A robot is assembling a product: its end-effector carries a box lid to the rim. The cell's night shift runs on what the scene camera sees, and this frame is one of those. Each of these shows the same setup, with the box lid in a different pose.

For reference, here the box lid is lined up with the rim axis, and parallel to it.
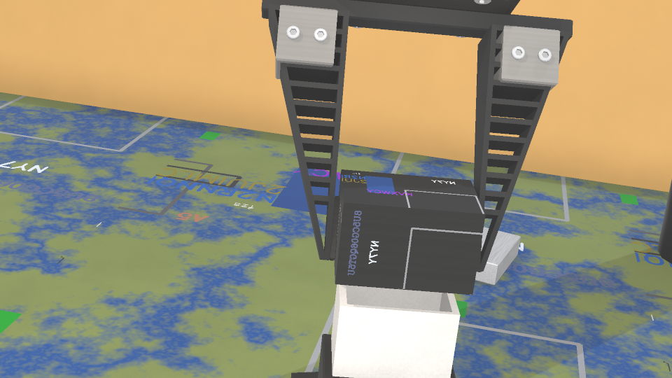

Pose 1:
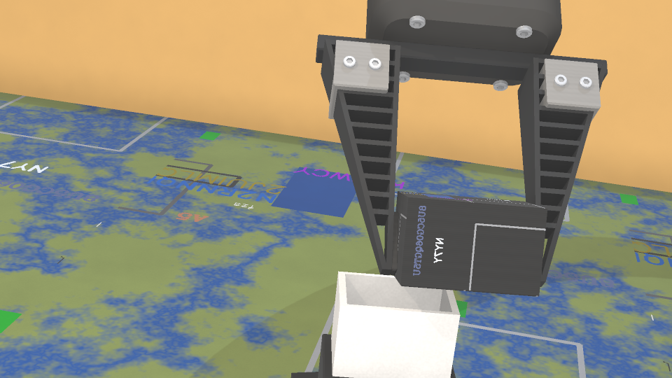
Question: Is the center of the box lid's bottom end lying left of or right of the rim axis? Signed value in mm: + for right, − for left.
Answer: 18.4
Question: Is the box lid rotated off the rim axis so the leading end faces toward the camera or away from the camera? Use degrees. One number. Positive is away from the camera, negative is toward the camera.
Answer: -17
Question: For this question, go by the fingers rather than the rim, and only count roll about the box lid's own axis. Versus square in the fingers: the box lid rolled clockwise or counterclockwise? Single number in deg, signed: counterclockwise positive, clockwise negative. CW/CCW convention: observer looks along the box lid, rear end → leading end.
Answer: 0
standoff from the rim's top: 6.2 mm

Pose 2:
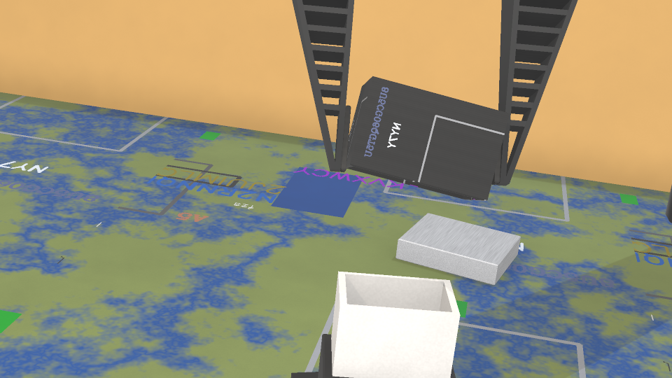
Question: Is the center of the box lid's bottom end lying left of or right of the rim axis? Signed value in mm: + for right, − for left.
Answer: -0.2
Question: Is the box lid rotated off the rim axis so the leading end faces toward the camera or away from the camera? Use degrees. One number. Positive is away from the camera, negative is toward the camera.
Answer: -22
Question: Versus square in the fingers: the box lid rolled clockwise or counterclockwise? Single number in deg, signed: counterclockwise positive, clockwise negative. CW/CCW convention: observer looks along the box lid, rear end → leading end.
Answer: 2
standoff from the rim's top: 34.6 mm

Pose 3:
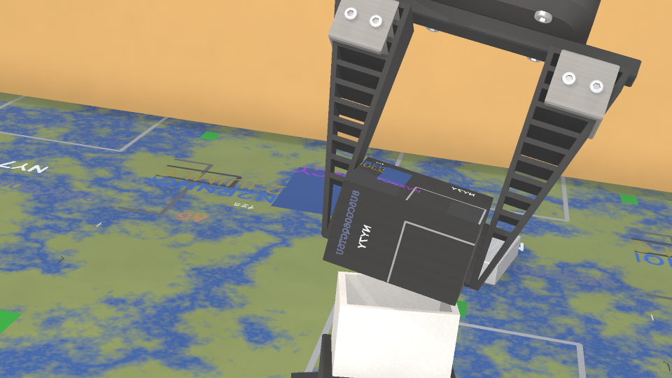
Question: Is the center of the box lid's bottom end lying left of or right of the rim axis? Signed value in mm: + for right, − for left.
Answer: -0.6
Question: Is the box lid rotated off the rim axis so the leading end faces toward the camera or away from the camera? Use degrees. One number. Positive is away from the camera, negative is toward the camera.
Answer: -2
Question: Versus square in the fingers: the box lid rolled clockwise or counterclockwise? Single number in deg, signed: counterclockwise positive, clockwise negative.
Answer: 0
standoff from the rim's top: 9.8 mm

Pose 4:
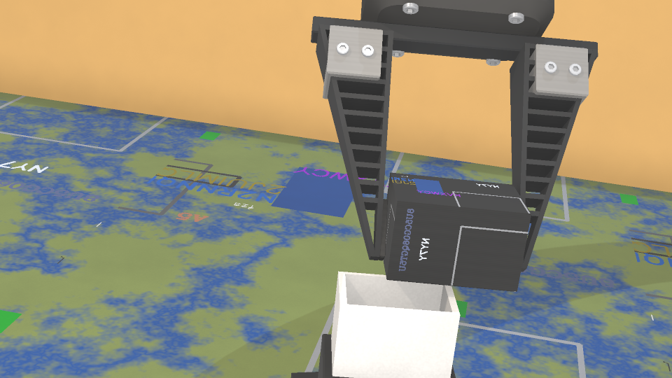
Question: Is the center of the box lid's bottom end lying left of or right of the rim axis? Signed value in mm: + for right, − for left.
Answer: 13.7
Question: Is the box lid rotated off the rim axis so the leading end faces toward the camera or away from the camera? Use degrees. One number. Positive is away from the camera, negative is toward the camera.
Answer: -2
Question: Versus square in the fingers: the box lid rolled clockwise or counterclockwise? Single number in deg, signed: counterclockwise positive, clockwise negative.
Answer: 0
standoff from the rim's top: 3.6 mm

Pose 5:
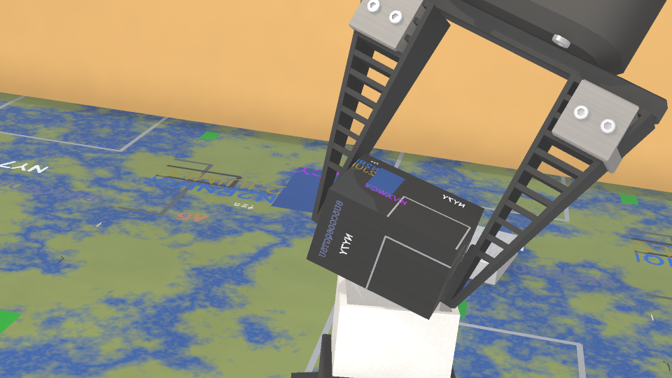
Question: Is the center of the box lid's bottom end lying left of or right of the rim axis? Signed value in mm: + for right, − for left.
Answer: -5.1
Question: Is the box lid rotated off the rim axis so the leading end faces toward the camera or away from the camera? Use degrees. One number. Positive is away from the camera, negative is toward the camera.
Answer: 10
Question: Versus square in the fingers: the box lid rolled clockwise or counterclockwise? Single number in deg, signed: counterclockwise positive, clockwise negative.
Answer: 11
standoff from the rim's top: 7.6 mm

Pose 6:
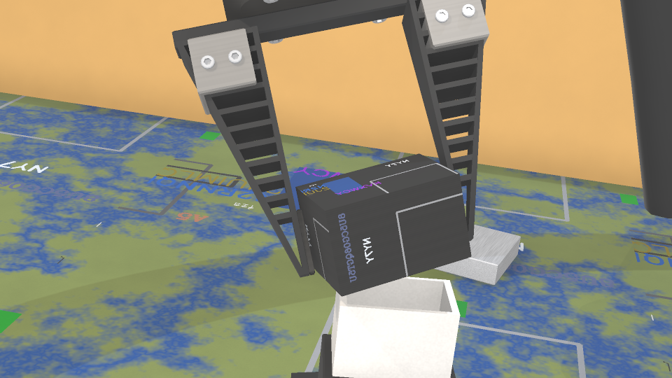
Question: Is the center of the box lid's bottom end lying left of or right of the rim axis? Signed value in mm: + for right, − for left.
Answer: -3.4
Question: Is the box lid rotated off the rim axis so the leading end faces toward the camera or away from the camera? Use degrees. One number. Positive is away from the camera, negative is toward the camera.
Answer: -1
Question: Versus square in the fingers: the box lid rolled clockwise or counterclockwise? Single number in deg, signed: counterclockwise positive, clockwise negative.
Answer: 11
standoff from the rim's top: 12.7 mm

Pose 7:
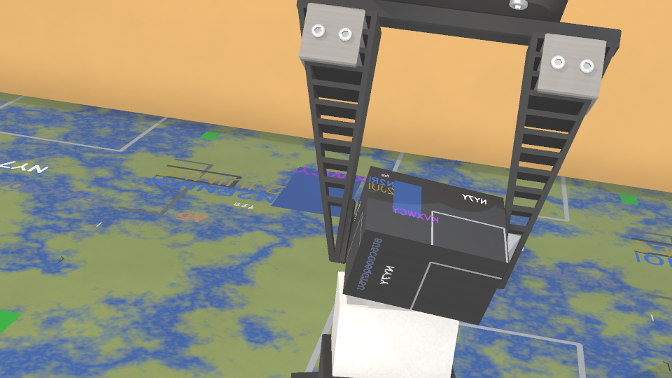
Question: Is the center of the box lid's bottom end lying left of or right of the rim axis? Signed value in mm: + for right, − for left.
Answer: 3.6
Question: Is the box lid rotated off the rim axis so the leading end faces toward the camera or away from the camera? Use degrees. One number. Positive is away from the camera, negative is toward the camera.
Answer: 18
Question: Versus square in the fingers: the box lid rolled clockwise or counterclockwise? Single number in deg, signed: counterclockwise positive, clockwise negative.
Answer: 7
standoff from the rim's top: 9.1 mm
